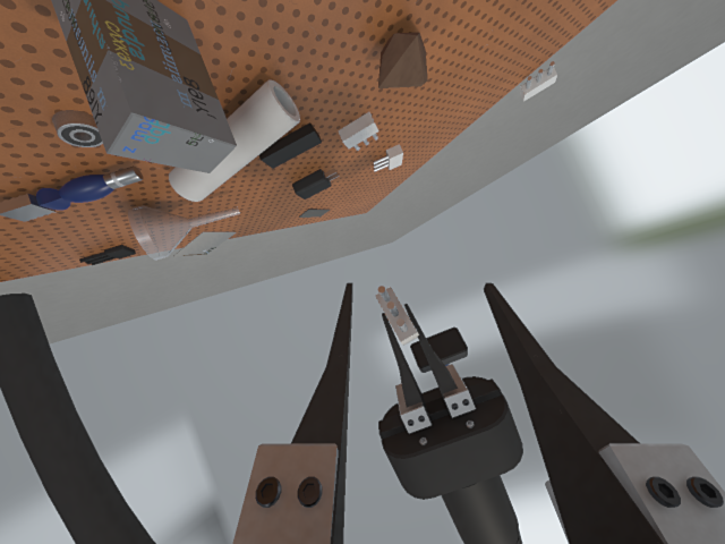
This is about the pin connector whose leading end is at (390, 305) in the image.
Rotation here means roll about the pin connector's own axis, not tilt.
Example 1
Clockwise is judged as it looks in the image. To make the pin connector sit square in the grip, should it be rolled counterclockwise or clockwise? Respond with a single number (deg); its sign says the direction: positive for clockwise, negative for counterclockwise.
8
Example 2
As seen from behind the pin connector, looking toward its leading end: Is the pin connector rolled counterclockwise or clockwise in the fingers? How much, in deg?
Clockwise, 8°
